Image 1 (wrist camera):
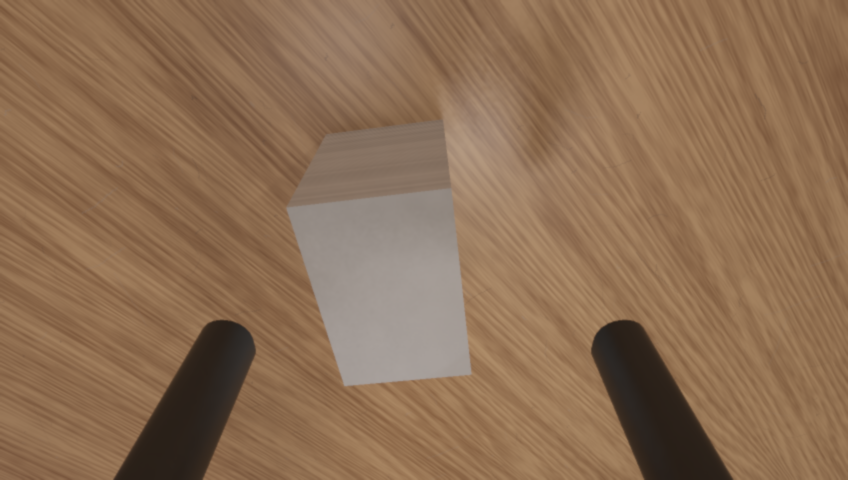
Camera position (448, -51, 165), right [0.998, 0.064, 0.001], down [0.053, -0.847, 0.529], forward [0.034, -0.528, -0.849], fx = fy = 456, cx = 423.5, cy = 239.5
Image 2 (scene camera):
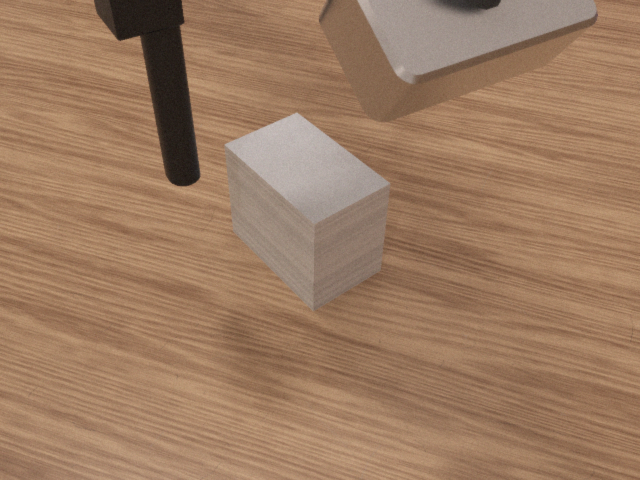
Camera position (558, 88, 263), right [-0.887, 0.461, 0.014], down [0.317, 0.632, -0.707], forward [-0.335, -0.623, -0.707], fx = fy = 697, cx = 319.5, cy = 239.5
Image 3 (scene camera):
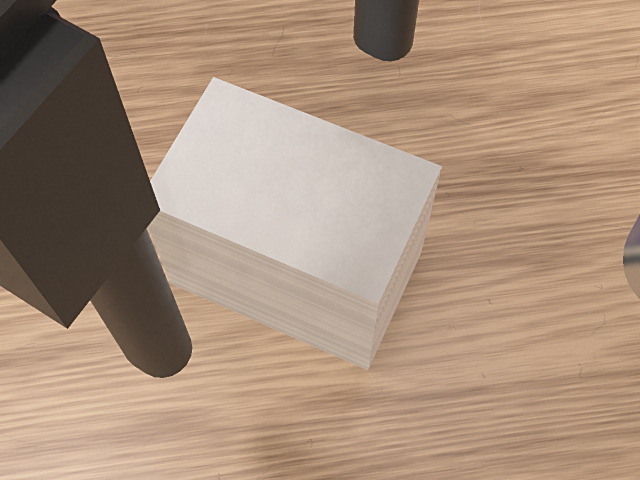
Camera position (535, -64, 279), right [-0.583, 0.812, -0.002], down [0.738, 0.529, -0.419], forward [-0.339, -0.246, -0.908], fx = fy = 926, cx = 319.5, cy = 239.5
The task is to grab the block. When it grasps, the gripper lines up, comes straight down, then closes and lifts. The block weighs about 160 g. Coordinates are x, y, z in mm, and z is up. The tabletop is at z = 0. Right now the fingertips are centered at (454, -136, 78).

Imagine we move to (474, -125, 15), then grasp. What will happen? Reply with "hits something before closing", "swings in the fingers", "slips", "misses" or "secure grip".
hits something before closing

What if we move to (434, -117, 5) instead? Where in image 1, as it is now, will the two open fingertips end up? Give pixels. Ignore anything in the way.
(259, 160) and (491, 160)

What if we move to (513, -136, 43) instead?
(471, 271) and (735, 271)

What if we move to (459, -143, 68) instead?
(290, 333) and (591, 333)

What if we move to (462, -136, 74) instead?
(294, 328) and (617, 328)

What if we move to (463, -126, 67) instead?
(298, 285) and (621, 285)

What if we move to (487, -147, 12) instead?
(396, 245) and (614, 245)

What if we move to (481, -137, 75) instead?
(362, 337) and (685, 337)
